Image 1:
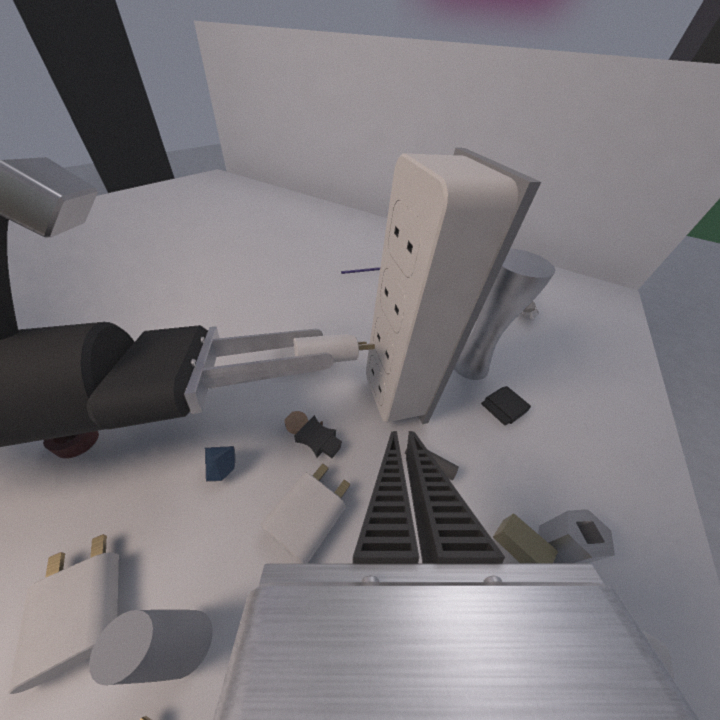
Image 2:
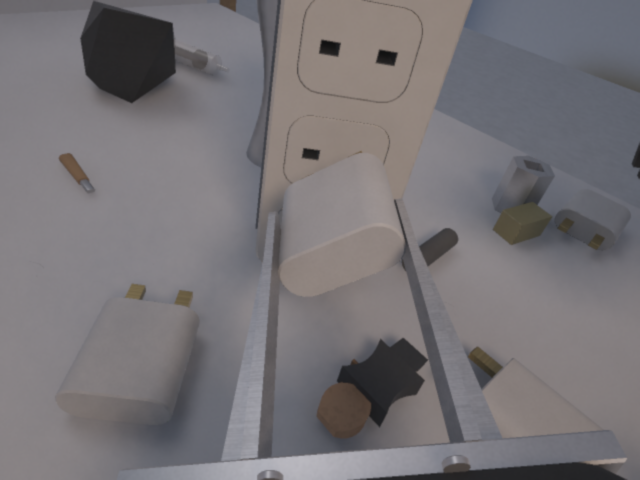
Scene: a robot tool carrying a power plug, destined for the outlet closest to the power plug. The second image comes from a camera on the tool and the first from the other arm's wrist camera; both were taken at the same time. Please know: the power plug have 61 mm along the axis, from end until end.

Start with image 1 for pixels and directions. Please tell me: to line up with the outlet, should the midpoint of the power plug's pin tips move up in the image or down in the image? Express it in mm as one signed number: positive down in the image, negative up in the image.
2.2
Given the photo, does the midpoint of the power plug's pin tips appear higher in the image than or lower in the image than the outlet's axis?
higher
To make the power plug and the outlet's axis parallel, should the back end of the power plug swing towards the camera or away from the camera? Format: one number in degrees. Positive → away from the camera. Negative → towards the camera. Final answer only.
0.7
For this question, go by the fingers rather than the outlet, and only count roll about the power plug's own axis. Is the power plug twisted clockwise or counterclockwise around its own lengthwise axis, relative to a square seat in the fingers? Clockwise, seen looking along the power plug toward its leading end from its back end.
counterclockwise
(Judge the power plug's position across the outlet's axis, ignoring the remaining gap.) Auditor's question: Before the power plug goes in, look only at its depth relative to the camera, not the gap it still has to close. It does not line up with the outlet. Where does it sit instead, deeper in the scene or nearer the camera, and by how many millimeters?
Deeper in the scene, 0.9 mm
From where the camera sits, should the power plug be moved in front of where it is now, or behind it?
in front
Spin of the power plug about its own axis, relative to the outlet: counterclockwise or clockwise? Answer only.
counterclockwise
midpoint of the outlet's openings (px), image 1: (382, 345)
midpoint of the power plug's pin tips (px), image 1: (369, 344)
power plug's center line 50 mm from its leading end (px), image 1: (309, 350)
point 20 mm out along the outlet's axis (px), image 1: (359, 348)
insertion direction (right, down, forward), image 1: [0.96, -0.14, 0.24]
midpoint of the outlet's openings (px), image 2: (335, 157)
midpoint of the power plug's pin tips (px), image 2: (332, 168)
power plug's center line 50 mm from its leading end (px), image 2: (338, 242)
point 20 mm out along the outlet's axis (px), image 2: (338, 182)
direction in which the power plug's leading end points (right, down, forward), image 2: [-0.02, -0.62, 0.79]
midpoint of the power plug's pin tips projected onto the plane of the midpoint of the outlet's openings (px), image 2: (331, 155)
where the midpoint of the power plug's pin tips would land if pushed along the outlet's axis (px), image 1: (382, 343)
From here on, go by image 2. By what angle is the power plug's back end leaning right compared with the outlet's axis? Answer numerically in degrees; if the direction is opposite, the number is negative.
-0.5
